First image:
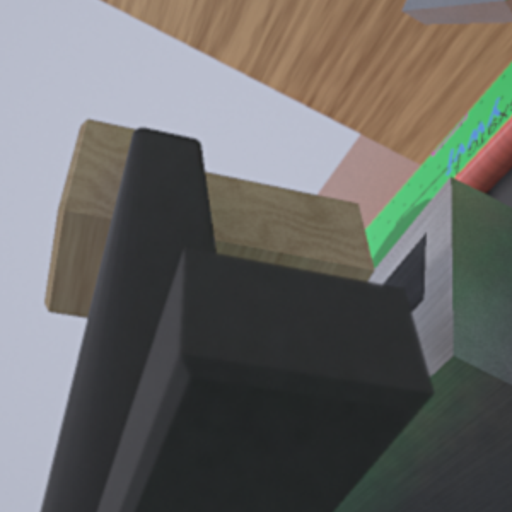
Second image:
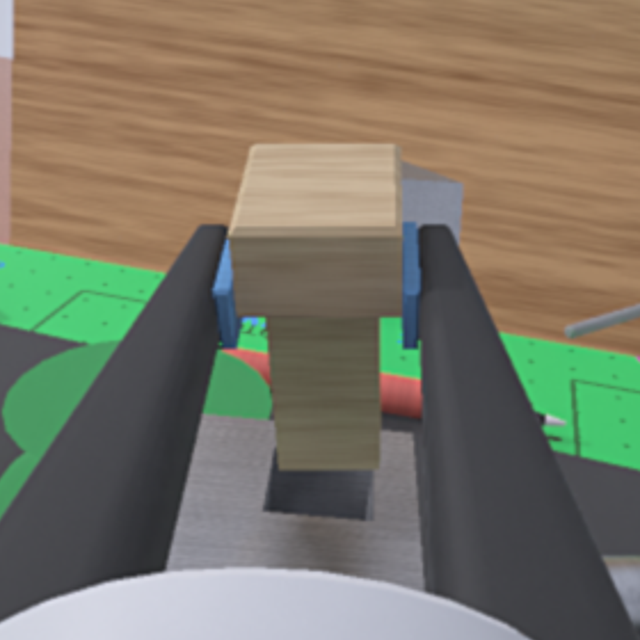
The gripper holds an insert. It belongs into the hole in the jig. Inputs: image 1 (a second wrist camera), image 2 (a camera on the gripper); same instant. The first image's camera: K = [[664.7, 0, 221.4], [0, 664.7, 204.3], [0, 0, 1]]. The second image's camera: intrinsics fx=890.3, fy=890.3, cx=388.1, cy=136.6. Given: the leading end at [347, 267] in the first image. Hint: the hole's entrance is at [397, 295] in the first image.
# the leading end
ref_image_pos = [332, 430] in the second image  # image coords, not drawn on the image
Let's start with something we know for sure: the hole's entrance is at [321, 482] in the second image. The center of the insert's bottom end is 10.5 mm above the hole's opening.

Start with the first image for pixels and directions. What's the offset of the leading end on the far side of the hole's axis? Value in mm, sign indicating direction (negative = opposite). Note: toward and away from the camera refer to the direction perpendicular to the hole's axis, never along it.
-0.7
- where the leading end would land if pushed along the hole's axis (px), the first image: [399, 293]
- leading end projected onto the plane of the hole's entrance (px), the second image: [326, 483]

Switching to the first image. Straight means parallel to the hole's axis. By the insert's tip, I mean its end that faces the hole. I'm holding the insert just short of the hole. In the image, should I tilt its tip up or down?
Down
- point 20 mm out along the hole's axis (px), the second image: [332, 379]
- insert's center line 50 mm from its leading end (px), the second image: [320, 186]

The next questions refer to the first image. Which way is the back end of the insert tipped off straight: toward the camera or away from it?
The back end is tipped toward the camera.
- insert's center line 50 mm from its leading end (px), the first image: [67, 213]
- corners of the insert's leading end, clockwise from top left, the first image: [358, 203], [375, 270], [336, 332], [325, 264]
